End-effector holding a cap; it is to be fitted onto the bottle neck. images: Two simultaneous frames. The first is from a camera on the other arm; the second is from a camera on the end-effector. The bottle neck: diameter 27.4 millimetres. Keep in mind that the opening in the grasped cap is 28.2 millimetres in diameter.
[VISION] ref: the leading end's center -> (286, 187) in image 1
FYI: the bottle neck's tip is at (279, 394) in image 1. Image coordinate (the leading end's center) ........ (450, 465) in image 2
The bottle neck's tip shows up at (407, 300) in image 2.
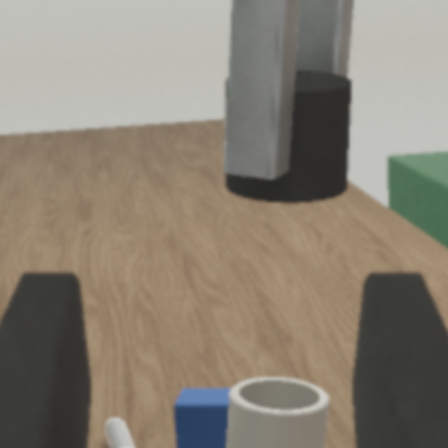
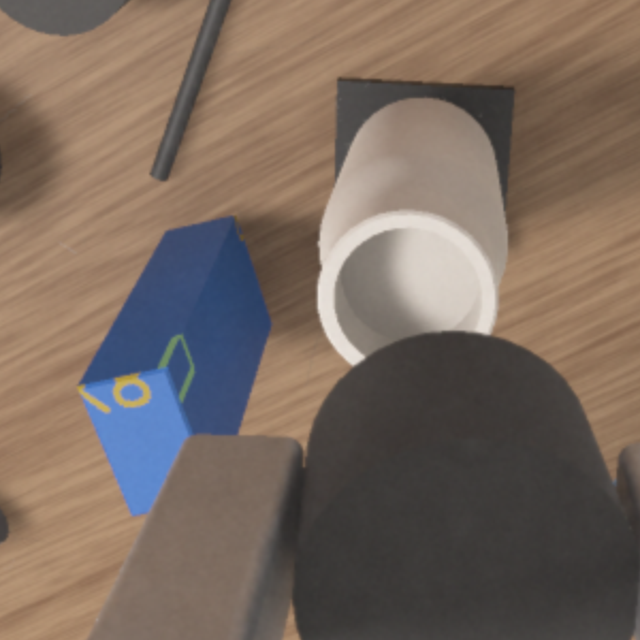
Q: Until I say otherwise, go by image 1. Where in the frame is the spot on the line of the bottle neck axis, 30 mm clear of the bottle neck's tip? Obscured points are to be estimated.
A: (286, 289)
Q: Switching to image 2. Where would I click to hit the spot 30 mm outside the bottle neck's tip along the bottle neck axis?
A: (400, 370)
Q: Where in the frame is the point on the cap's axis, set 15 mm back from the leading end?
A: (459, 533)
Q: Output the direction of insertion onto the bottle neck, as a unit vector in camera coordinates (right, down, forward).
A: [0.03, -0.38, 0.93]
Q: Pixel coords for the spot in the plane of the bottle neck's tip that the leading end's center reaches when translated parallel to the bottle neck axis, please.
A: (450, 301)
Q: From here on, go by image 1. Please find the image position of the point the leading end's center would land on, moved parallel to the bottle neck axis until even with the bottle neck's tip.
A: (271, 402)
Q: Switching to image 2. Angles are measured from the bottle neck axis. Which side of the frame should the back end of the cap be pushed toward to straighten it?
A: Left
